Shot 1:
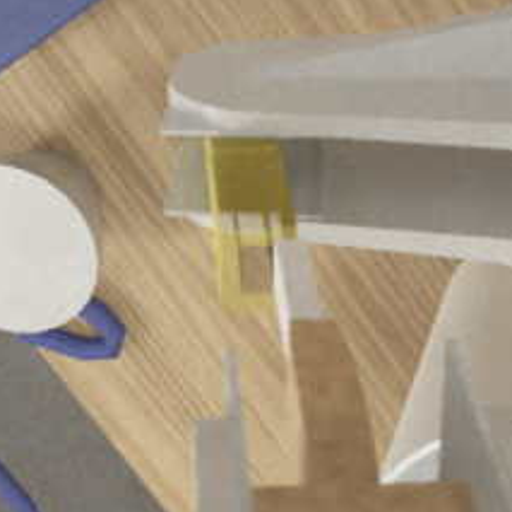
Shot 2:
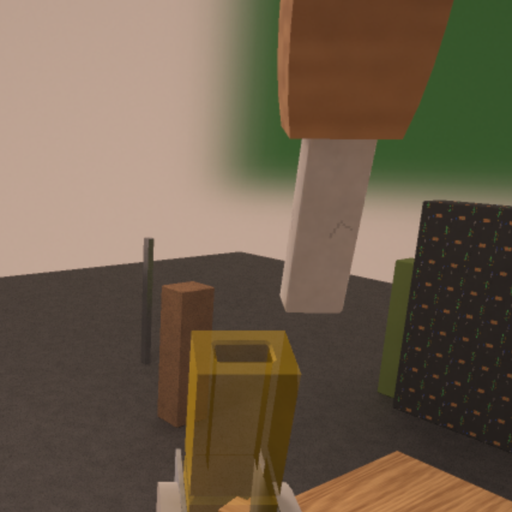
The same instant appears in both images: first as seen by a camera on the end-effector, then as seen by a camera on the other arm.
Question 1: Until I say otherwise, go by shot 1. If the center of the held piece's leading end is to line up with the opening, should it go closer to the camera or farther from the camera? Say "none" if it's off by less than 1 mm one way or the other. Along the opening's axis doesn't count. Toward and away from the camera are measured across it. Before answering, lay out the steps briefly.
Shot 1: tip at [289, 261], opening at [258, 271]
Shot 2: tip at [310, 305], opening at [243, 351]
Let g be the gap along the axis, d the offset away from shot 1's camera, and s the offset to the right in shot 1
s ≈ 3.0 mm
In shot 1 it looks -0.5 mm out along the axis: 0.53 g + 0.85 d - 0.02 s = -0.5
In shot 2 it looks 4.8 mm out along the axis: 0.83 g - 0.19 d - 0.53 s = 4.8
Solving: g = 6.6 mm, d = -4.7 mm
=> farther

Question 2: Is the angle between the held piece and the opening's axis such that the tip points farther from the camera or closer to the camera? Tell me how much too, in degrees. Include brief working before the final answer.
Tip at [289, 261]
30 mm back along its center line: [335, 489]
If it were straight, that would be at [335, 489]
The difference has a component of 0.0 px closer to the camera
At about 11.28 px/mm, that's 0.0 / 11.28 = 0.0 mm
Its rear end leans asin(0.0 / 30) = 0° that way
=> 0 deg

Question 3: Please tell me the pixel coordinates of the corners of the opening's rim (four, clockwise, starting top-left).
[241, 248], [275, 246], [275, 294], [242, 296]

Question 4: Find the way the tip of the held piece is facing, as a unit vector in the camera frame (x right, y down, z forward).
[-0.03, -0.40, 0.92]

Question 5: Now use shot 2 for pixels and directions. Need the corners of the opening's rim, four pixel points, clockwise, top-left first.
[214, 341], [268, 341], [274, 360], [217, 360]

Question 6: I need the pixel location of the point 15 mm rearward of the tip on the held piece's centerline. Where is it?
[339, 136]

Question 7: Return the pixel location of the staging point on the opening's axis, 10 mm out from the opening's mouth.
[253, 259]

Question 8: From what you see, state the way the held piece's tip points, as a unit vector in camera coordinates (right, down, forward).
[0.00, 0.85, 0.53]

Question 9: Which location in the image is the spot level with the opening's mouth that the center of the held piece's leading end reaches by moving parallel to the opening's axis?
[299, 364]

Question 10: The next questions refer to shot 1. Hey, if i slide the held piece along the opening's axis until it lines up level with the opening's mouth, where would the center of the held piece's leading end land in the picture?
[282, 225]

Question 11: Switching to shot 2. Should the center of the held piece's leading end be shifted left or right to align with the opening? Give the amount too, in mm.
5.5 mm left
